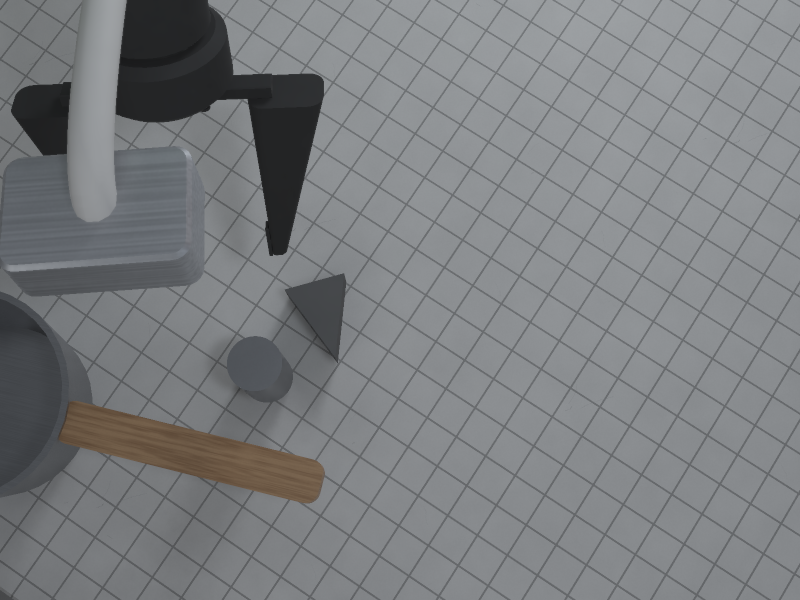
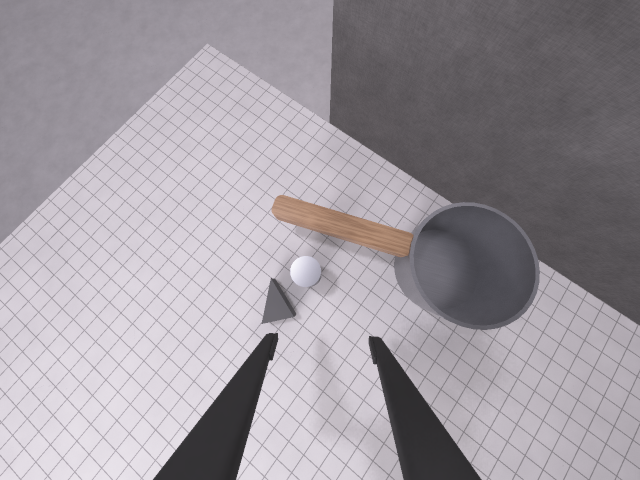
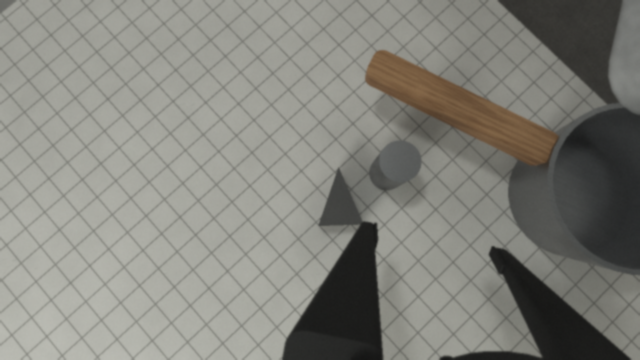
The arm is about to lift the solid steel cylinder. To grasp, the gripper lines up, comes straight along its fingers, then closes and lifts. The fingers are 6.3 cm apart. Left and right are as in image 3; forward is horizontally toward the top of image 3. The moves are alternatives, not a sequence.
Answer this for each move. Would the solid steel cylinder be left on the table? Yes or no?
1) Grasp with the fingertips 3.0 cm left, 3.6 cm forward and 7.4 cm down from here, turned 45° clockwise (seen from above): Yes
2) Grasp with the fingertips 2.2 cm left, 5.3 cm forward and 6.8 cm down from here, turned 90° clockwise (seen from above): Yes
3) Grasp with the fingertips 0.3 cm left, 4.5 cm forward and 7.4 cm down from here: No
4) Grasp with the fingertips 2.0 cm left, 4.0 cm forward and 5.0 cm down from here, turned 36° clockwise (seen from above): Yes
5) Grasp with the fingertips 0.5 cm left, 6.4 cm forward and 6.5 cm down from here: No
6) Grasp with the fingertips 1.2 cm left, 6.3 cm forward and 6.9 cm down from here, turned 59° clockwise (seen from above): No
